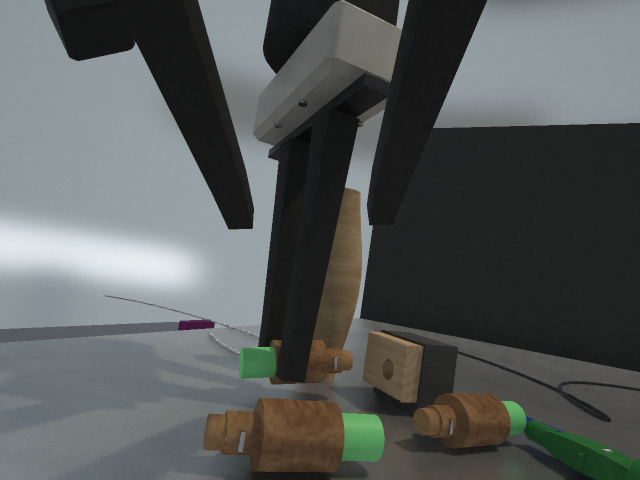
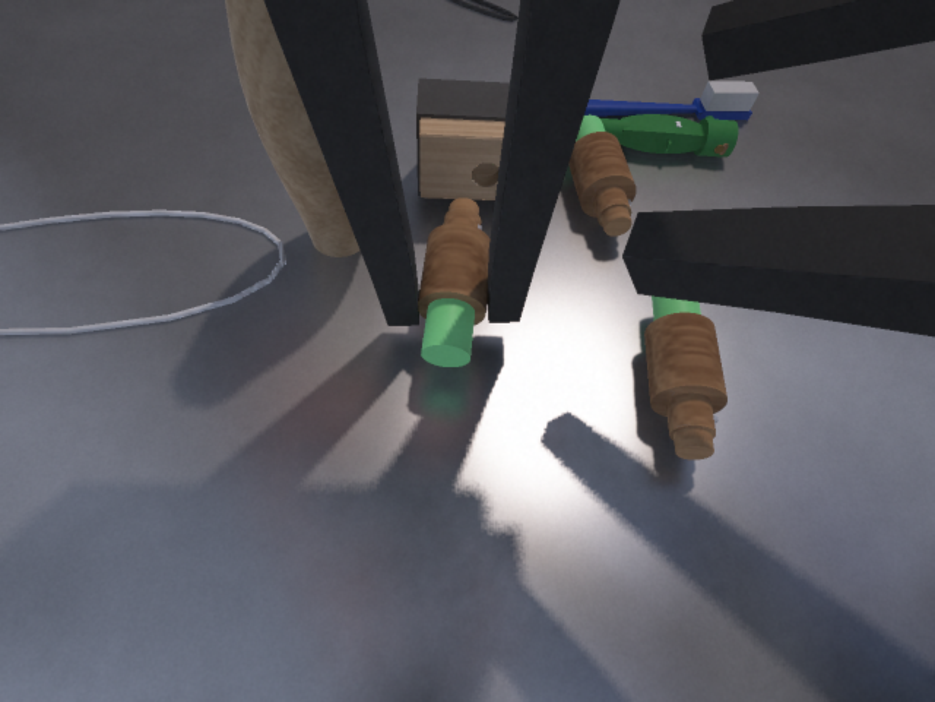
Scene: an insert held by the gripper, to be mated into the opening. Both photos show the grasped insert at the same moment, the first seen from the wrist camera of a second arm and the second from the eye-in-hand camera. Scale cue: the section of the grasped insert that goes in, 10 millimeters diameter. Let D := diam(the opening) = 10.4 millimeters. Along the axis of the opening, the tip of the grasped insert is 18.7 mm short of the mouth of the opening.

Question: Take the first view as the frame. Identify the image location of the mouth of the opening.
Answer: (387, 369)
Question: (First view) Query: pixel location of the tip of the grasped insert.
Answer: (349, 360)
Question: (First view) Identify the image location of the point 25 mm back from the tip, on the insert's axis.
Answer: (303, 361)
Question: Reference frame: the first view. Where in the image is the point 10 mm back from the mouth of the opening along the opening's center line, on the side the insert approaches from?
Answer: (371, 368)
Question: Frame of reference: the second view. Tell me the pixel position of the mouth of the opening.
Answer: (486, 175)
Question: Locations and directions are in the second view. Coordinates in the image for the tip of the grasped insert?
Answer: (464, 207)
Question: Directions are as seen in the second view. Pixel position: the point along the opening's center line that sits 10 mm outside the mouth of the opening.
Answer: (487, 194)
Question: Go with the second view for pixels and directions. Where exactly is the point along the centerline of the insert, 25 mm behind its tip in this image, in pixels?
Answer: (456, 268)
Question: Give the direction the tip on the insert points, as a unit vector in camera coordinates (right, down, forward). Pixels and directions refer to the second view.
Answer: [0.10, -0.88, 0.47]
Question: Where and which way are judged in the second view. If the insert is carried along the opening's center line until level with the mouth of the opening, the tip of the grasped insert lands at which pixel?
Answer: (463, 170)
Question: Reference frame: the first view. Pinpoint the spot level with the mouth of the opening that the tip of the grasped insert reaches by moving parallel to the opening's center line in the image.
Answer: (379, 362)
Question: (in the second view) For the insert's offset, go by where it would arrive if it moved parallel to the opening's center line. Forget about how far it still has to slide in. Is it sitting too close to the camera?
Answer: Yes
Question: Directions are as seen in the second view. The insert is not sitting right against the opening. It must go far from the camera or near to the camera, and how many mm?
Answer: Far from the camera, by 2.4 mm.
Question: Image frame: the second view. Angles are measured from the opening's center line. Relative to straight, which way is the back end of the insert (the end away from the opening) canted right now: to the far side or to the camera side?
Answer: Far side
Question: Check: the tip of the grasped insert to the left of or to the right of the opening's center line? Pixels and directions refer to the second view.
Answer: Left
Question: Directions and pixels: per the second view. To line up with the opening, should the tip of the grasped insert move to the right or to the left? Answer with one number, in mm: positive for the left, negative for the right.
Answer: -7.9
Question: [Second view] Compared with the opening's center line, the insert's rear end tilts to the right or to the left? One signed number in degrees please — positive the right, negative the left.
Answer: -6.3
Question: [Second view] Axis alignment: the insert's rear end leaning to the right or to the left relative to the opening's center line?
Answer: Left
